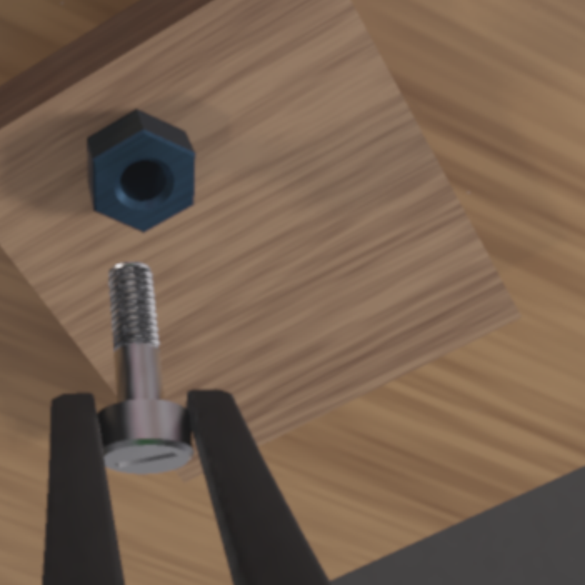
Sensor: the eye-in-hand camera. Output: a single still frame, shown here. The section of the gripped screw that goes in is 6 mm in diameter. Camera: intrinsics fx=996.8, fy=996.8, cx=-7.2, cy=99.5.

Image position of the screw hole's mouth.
x=144, y=183
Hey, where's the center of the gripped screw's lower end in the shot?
x=129, y=271
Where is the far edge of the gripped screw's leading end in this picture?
x=134, y=281
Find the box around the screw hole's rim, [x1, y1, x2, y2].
[120, 162, 167, 204]
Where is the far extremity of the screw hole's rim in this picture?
x=149, y=203
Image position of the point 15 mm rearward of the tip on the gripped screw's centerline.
x=138, y=378
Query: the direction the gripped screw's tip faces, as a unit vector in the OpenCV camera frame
[0.01, -0.79, 0.62]
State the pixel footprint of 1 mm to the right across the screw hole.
7.1
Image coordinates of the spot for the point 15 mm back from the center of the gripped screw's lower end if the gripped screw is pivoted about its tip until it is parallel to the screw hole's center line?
x=147, y=341
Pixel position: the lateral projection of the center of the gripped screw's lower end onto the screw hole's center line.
x=158, y=229
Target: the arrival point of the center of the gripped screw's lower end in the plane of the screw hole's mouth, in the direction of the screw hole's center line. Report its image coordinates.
x=117, y=222
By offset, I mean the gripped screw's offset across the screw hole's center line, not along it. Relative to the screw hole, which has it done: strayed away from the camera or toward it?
away
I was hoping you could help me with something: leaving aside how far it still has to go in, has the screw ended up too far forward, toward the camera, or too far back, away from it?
back
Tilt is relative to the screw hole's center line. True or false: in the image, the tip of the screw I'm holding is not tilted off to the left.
True
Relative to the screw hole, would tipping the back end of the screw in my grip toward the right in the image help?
Yes
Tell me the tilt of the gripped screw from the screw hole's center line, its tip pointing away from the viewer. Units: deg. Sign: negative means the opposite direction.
-26.9
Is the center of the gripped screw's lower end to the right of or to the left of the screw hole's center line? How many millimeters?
5.2 mm left
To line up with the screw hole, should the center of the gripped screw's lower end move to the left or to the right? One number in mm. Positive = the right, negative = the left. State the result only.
+5.2
